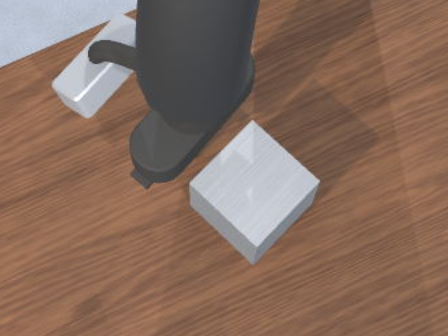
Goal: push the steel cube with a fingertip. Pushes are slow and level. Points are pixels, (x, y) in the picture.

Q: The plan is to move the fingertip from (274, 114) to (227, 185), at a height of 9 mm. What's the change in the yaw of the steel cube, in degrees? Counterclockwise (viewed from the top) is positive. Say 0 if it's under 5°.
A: 53
